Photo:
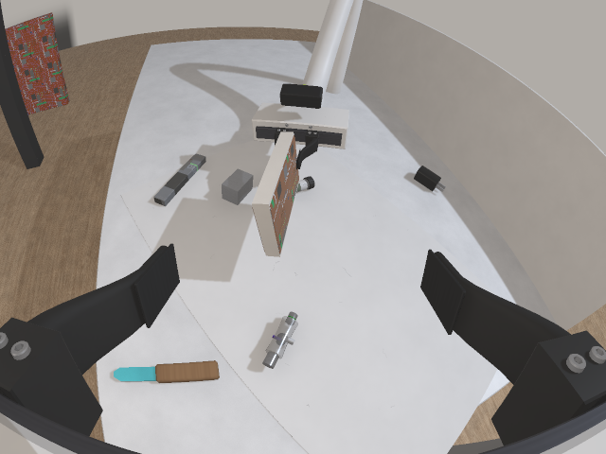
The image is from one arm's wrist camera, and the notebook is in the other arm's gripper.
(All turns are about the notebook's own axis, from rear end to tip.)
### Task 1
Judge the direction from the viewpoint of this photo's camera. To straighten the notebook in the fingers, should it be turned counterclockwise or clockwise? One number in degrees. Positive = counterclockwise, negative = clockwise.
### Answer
-6

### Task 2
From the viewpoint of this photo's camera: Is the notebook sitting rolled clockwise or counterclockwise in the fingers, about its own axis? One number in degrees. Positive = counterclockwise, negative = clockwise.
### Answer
6
